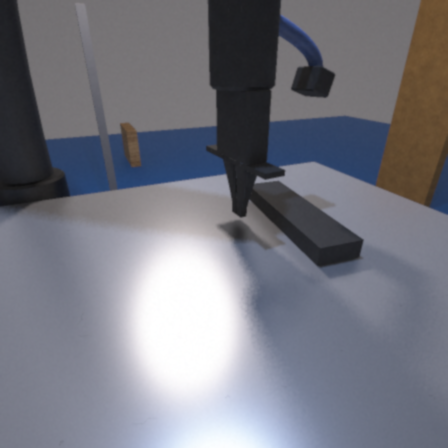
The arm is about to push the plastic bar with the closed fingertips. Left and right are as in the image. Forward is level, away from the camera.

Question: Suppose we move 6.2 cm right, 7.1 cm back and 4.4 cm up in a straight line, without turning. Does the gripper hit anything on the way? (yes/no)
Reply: no
